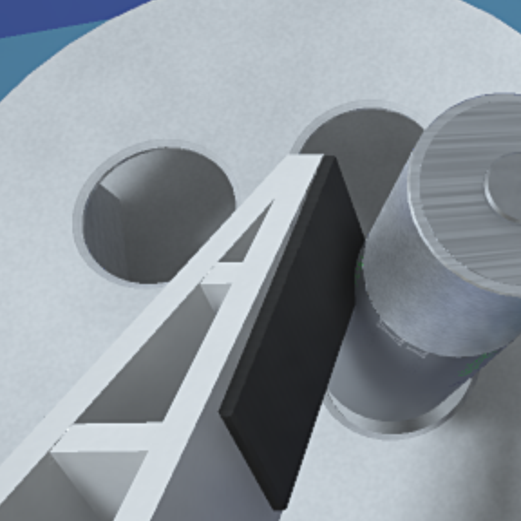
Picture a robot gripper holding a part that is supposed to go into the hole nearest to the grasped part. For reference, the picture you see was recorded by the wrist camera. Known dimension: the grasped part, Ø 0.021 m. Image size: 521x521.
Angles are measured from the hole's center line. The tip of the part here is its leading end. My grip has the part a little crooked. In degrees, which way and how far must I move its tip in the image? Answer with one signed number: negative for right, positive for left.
-22°
